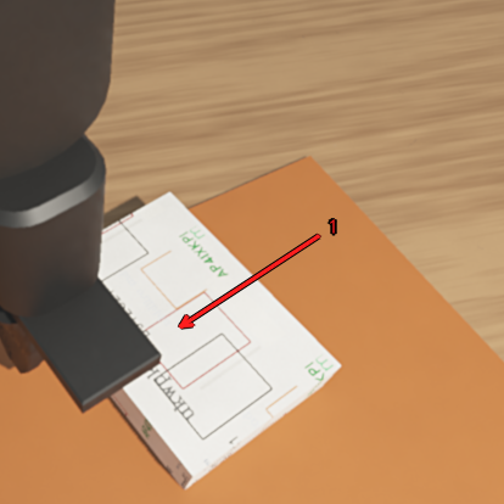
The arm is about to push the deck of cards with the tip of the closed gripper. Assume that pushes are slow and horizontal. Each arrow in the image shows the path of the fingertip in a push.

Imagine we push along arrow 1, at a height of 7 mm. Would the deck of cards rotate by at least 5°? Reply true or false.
false
